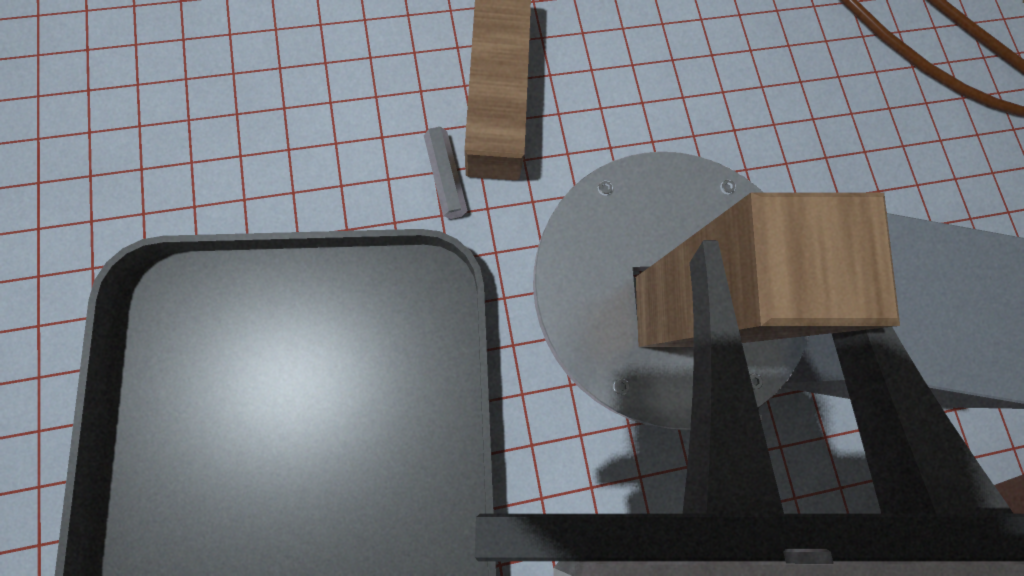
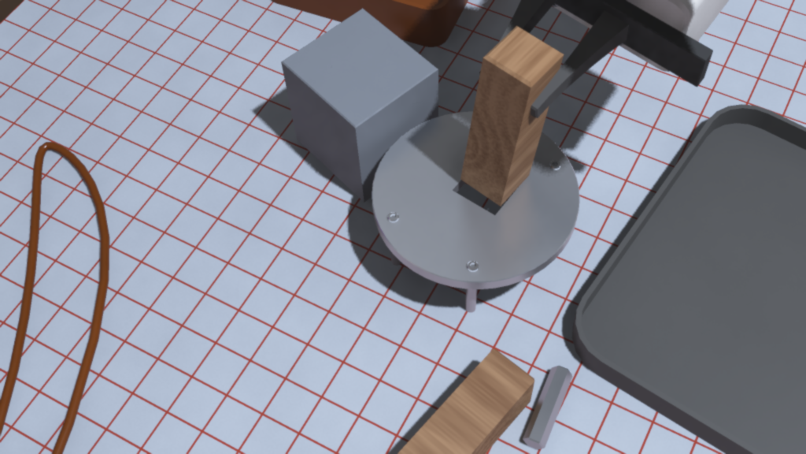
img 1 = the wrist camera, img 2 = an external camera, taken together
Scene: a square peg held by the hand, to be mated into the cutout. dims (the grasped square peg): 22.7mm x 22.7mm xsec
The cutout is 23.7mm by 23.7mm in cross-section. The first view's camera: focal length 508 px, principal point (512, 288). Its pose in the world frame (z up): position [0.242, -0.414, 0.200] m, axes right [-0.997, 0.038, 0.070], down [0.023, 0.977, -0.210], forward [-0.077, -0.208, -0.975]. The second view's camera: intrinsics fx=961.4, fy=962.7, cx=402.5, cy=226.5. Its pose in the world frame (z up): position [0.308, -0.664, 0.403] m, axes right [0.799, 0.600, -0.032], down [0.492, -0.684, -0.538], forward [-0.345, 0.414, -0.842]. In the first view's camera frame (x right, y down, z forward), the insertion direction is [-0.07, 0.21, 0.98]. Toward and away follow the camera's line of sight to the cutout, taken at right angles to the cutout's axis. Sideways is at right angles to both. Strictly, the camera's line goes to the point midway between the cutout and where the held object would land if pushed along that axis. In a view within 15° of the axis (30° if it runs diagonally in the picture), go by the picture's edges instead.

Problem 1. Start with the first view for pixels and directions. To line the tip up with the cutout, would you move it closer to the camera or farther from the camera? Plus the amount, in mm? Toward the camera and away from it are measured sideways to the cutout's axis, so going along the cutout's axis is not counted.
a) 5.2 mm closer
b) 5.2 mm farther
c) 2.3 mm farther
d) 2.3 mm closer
c
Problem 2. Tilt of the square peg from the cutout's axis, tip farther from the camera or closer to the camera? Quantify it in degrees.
Farther, 5 degrees
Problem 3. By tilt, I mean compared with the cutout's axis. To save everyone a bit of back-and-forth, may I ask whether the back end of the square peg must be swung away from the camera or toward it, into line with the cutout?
Away
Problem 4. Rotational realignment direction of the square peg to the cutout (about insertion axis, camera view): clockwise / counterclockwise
counterclockwise
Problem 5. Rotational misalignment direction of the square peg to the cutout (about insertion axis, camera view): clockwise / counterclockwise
clockwise
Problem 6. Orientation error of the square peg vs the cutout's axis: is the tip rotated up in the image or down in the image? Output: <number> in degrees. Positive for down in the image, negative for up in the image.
-1
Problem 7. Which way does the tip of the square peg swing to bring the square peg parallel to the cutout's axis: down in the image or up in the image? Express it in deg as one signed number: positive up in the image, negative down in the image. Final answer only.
-1
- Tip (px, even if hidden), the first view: (670, 311)
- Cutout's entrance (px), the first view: (670, 300)
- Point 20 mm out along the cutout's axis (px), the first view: (696, 288)
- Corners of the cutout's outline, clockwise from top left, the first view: (632, 266), (700, 265), (709, 335), (638, 337)
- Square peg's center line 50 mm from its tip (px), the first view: (738, 288)
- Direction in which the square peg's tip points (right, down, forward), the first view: [0.00, 0.16, 0.99]
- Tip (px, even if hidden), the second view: (494, 178)
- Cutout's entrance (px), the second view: (488, 185)
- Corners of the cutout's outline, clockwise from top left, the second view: (481, 156), (523, 180), (495, 215), (452, 190)
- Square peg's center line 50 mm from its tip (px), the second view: (510, 109)
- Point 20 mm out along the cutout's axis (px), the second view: (489, 159)
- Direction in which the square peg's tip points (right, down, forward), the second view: [-0.06, 0.54, 0.84]
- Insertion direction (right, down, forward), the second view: [0.03, 0.54, 0.84]
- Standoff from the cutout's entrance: 1.4 mm
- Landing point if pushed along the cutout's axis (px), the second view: (494, 180)
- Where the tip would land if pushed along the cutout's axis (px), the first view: (669, 312)
